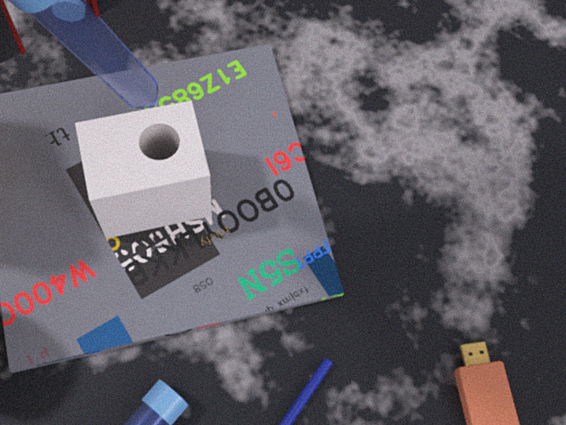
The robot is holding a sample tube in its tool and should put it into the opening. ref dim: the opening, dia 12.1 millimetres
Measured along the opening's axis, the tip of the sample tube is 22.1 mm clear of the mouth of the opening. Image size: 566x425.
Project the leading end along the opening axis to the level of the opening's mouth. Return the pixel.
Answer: (159, 141)
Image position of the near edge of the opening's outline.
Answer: (162, 160)
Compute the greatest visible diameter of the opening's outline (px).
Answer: 41
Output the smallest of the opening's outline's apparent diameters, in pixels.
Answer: 37
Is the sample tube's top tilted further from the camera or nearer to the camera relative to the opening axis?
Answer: nearer
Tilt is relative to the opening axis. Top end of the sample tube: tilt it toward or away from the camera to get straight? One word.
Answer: away
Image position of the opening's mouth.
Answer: (159, 141)
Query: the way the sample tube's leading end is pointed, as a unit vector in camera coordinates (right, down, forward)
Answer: [0.23, 0.22, 0.95]
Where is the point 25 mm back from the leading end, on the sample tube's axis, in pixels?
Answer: (113, 63)
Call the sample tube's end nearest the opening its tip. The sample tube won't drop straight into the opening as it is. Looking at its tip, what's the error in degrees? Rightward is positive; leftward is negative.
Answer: +17.3°
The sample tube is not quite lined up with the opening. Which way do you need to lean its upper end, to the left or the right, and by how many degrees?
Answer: To the right, 17.3°
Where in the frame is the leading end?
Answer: (153, 103)
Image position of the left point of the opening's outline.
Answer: (138, 144)
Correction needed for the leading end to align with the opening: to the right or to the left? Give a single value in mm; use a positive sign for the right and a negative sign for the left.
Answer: -0.1
